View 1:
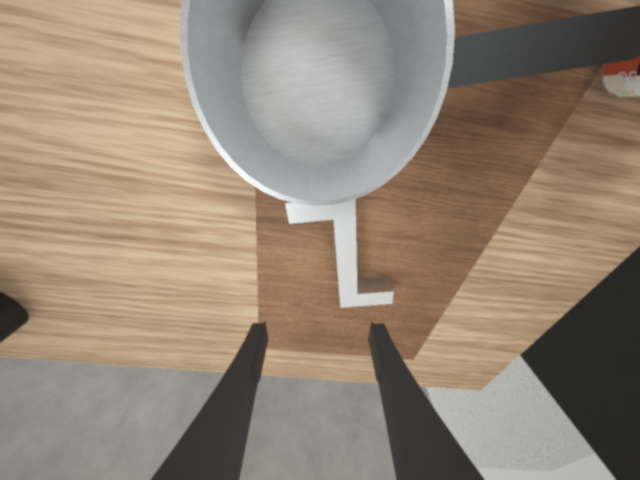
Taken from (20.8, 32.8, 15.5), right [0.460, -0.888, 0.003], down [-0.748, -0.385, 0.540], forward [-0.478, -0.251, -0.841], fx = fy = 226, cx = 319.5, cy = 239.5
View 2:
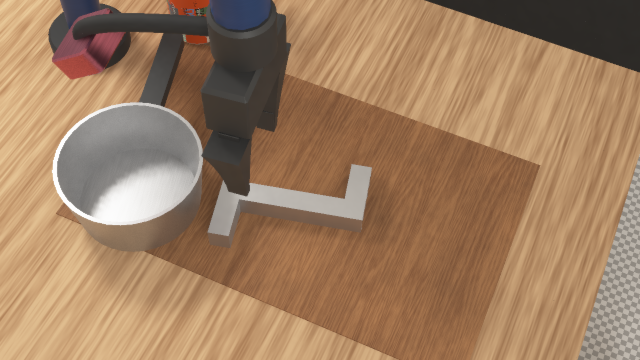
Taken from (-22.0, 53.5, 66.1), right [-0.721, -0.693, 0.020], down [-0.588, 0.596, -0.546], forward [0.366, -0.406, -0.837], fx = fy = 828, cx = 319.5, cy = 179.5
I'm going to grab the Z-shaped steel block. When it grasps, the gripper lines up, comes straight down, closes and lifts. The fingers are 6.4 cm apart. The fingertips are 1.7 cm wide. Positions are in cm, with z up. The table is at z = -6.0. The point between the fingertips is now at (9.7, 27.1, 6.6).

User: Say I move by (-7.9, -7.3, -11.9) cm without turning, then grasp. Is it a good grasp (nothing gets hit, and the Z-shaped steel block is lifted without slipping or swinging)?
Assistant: No.

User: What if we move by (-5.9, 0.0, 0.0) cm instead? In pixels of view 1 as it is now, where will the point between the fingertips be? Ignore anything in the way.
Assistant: (282, 373)

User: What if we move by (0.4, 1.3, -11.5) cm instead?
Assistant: (308, 227)

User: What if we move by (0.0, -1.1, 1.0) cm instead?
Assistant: (334, 349)

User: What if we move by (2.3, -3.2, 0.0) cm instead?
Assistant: (382, 323)
